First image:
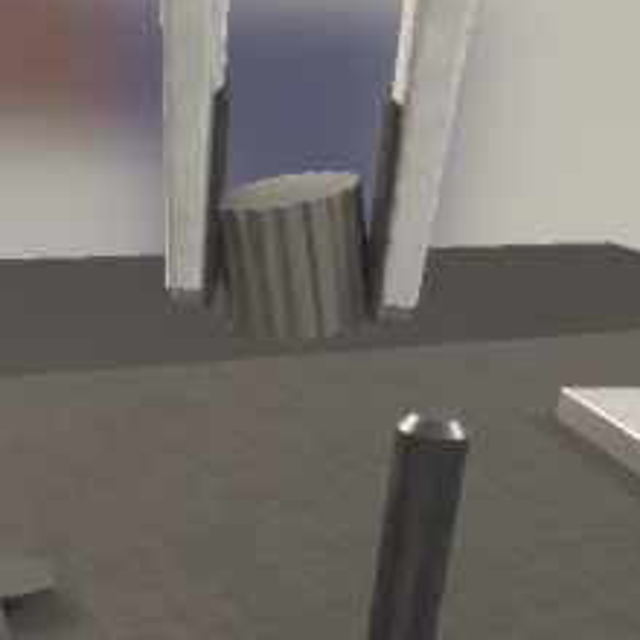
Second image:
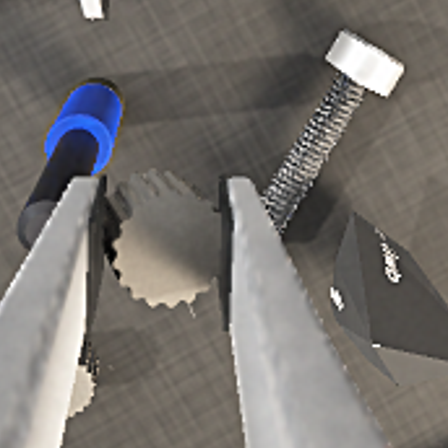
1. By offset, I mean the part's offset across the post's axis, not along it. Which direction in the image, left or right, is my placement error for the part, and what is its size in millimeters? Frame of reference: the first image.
Left, 16 mm

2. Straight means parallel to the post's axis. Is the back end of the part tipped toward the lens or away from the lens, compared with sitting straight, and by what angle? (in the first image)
Toward the lens, 5°

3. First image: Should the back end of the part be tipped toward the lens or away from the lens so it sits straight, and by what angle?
Away from the lens, 5°

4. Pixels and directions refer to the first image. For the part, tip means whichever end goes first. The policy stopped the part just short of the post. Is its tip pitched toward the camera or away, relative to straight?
Its tip is pitched away from the camera.

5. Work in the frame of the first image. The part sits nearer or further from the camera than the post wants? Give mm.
Nearer, 7 mm.

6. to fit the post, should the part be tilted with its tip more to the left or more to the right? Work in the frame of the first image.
left

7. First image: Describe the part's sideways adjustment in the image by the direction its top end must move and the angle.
Right, 12°
